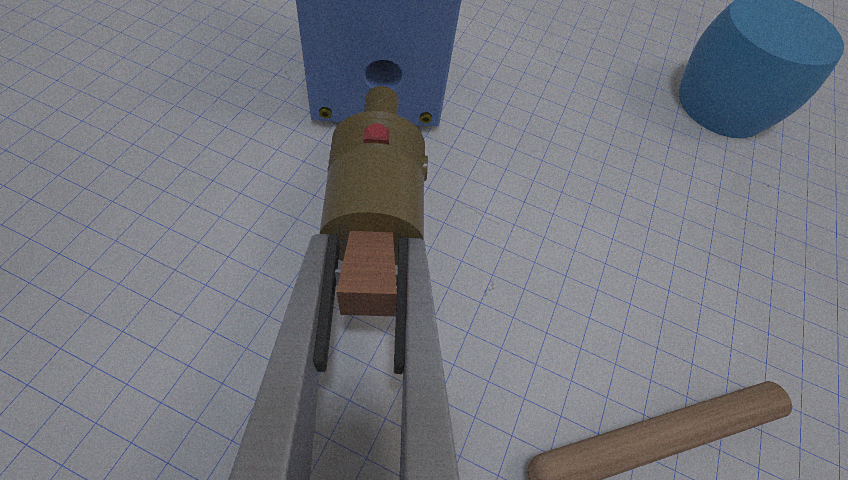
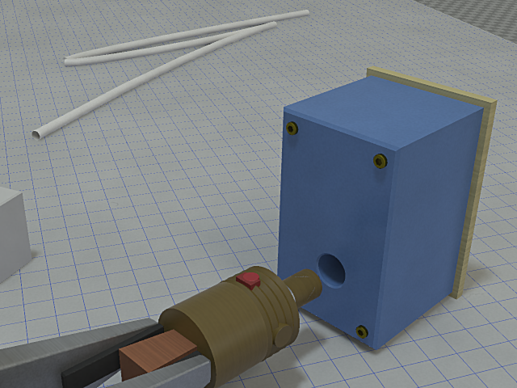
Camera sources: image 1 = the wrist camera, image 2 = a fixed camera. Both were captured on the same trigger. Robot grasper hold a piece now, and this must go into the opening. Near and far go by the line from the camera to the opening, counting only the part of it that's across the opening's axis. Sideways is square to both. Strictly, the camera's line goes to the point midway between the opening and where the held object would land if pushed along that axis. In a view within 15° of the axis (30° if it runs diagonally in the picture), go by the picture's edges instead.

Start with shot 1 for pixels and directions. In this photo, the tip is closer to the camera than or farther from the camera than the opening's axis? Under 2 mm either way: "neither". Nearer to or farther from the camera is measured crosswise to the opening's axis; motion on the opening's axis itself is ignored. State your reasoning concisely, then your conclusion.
Shot 1: tip at [382, 98], opening at [383, 76]
Shot 2: tip at [311, 282], opening at [330, 270]
Let g be the gap along the axis, d the offset away from shot 1's camera, and s the offset to the right in shot 1
s ≈ -0.3 mm
In shot 1 it looks 6.6 mm out along the axis: 0.65 g + 0.76 d = 6.6
In shot 2 it looks 0.1 mm across the axis (down is positive): 0.69 d + 0.73 s = 0.1
Solving: g = 9.6 mm, d = 0.5 mm
So: neither
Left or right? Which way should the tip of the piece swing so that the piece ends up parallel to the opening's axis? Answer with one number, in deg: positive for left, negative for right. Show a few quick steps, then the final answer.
Tip at [382, 98]
50 mm back along its center line: [372, 233]
If it were straight, that would be at [379, 234]
The difference has a component of 7.3 px left
At about 3.88 px/mm, that's 7.3 / 3.88 = 1.9 mm
Its back end leans asin(1.9 / 50) = 2° that way, so its tip points right
So: 2
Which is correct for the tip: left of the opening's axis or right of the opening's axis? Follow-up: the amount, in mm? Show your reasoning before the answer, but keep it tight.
Tip at [382, 98], opening at [383, 76]
Gap along the axis ≈ 9.7 mm
Pushed straight in, it lands at [382, 77]
Its miss has a component of 1.1 px left
Scale that way ≈ 3.13 px/mm
Offset = 1.1 / 3.13 = 0.4 mm
So: 0.4 mm left
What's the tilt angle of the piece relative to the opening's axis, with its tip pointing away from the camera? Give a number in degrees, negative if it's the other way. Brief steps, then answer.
Tip at [382, 98]
50 mm back along its center line: [372, 233]
If it were straight, that would be at [379, 234]
The difference has a component of 1.2 px closer to the camera
At about 2.04 px/mm, that's 1.2 / 2.04 = 0.6 mm
Its back end leans asin(0.6 / 50) = 1° that way, so its tip points farther from the camera
So: 1
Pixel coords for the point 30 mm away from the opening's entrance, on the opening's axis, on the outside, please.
[382, 147]
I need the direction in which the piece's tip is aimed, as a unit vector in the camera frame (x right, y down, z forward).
[0.01, -0.85, 0.53]
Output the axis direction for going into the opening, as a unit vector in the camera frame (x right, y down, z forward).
[-0.03, -0.85, 0.52]
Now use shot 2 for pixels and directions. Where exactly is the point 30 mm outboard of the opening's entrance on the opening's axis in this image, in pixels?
[269, 308]
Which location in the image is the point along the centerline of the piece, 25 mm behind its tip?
[256, 313]
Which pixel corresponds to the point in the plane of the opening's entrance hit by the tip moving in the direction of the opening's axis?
[329, 271]
